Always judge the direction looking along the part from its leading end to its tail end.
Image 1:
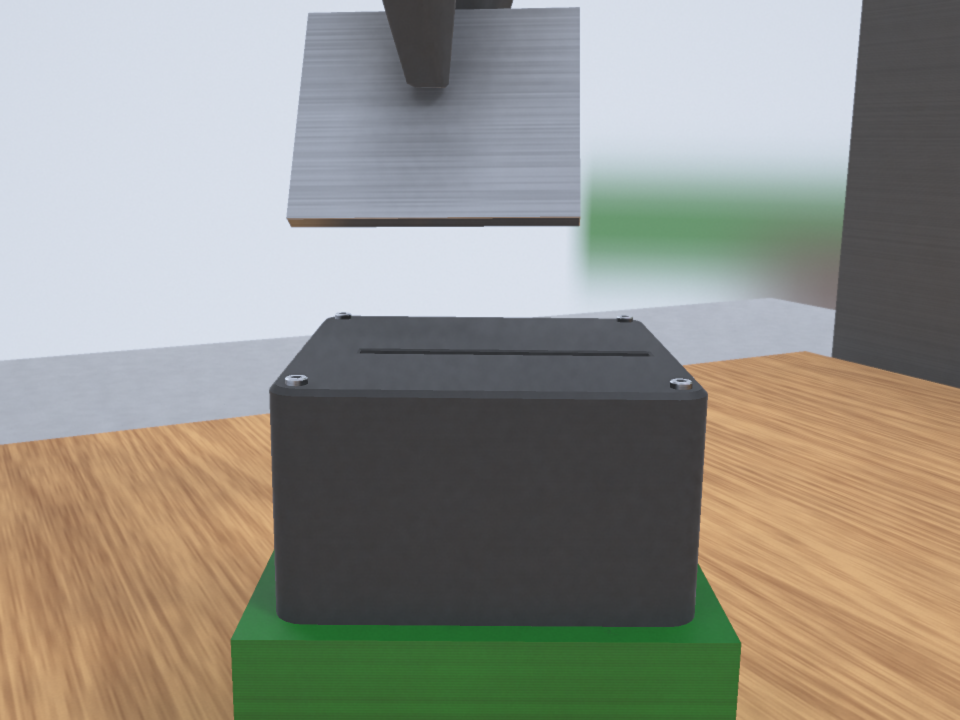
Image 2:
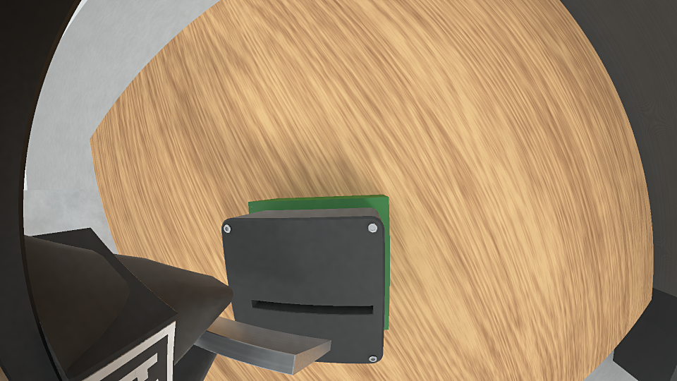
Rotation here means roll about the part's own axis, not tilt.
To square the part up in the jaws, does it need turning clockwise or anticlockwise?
anticlockwise

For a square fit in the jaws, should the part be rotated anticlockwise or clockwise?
anticlockwise
